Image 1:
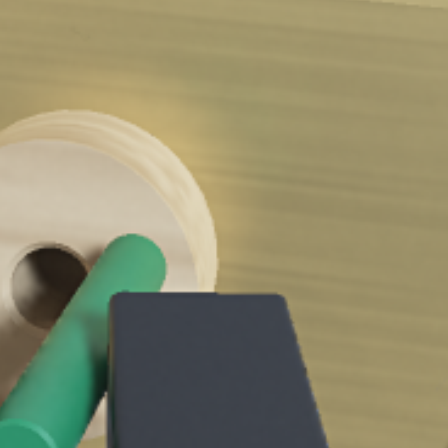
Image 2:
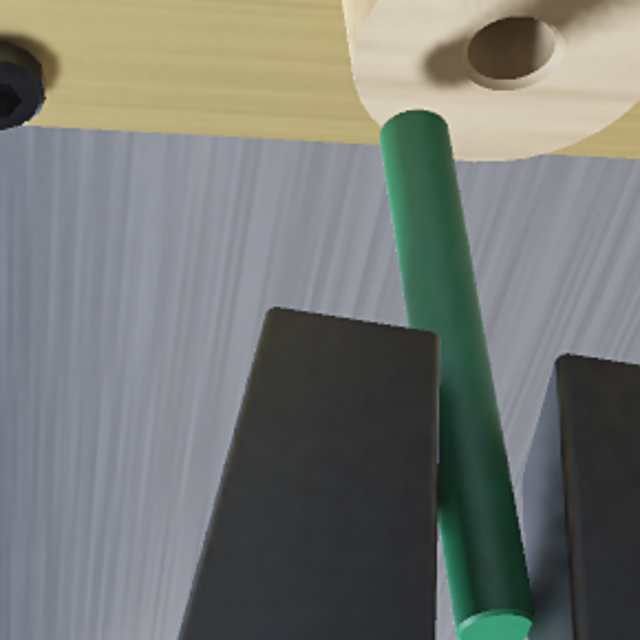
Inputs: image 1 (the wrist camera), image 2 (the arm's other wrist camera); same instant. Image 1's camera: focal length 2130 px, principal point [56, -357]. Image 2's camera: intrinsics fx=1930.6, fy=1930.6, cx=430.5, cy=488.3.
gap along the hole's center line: 3.6 mm
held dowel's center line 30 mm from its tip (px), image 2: [484, 557]
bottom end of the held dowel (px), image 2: [413, 130]
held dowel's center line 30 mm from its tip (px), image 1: [36, 432]
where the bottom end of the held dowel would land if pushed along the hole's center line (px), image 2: [406, 86]
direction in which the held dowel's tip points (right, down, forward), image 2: [-0.13, -0.85, 0.51]
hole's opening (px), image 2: [512, 54]
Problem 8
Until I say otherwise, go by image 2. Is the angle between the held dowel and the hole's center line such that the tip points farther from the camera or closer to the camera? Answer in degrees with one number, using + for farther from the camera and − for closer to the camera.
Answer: 0
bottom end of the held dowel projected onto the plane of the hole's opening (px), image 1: [143, 251]
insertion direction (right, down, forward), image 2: [-0.13, -0.85, 0.51]
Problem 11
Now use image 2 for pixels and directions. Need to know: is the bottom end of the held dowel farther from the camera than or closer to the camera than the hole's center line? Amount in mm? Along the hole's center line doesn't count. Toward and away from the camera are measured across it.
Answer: farther, 1.0 mm
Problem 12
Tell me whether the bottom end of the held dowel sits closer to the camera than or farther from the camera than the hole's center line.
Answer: farther
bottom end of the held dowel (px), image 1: [134, 266]
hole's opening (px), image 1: [49, 290]
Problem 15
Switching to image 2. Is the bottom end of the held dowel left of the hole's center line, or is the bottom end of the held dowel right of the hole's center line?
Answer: left
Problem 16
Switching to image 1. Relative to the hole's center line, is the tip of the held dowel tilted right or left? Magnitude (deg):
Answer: 0 deg
